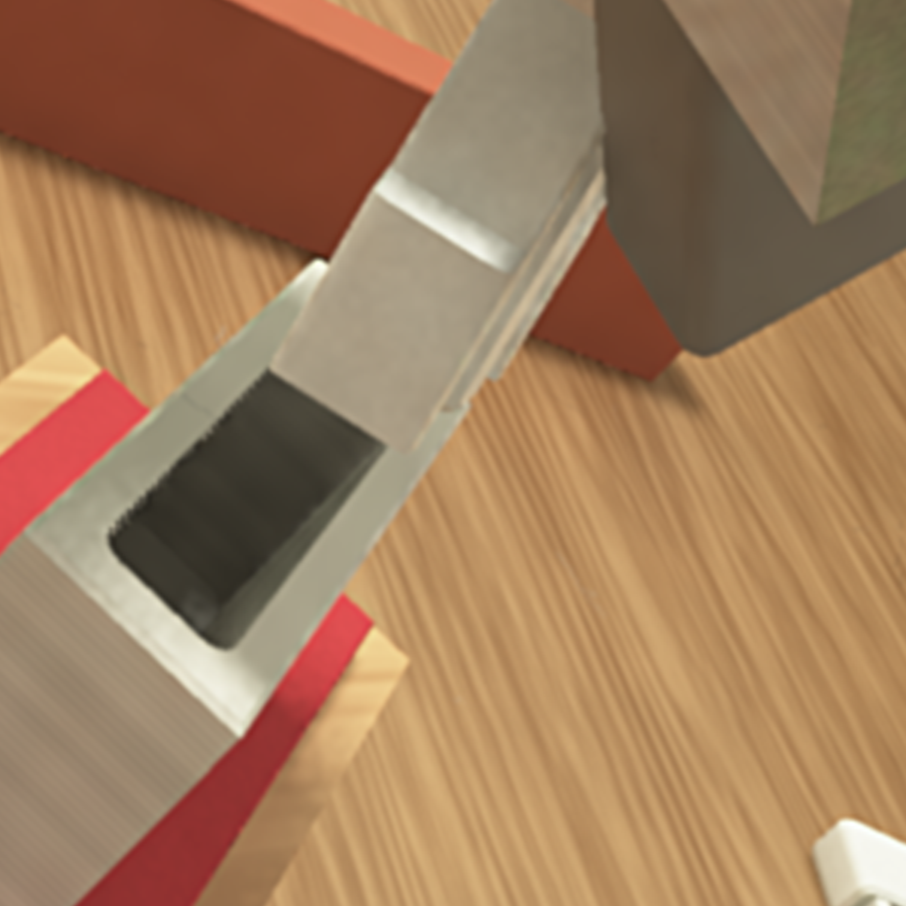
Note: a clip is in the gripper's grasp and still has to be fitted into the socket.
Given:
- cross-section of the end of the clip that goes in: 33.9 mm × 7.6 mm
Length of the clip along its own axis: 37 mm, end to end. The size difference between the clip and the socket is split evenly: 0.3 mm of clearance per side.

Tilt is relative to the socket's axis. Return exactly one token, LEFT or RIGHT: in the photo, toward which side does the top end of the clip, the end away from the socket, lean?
LEFT

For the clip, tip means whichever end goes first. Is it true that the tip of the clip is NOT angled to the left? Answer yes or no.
yes

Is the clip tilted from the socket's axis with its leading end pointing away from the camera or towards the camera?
Towards

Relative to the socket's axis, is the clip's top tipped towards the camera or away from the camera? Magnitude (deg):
Away, 16°

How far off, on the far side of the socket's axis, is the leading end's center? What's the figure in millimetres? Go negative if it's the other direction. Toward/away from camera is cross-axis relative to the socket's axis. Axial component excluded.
-2

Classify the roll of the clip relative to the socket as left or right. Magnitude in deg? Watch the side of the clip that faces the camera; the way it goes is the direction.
Left, 4°

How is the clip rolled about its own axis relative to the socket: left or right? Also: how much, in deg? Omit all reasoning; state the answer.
Left, 4°
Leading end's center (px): [400, 372]
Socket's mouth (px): [289, 453]
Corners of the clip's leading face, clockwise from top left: [265, 367], [396, 308], [502, 375], [405, 456]
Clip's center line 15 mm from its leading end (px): [546, 129]
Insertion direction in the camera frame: [-0.66, 0.71, 0.25]
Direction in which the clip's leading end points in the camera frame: [-0.52, 0.86, -0.03]
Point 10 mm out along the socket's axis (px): [403, 332]
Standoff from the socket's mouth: 9 mm
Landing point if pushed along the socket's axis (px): [293, 483]
